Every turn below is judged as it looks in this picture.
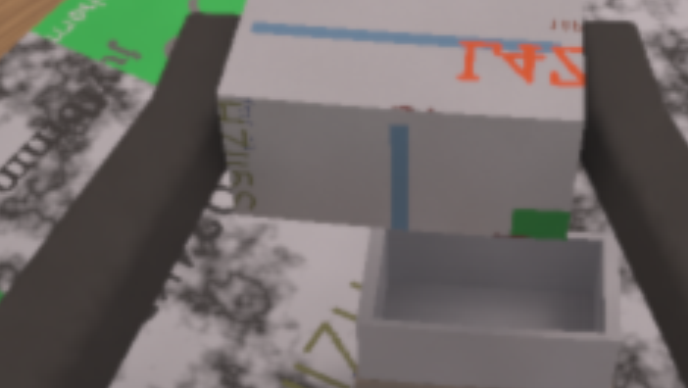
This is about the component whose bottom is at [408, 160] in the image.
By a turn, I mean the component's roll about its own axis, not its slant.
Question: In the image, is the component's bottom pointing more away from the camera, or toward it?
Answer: away

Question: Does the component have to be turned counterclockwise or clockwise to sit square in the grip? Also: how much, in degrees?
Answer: counterclockwise, 4 degrees

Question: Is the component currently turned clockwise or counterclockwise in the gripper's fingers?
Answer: clockwise
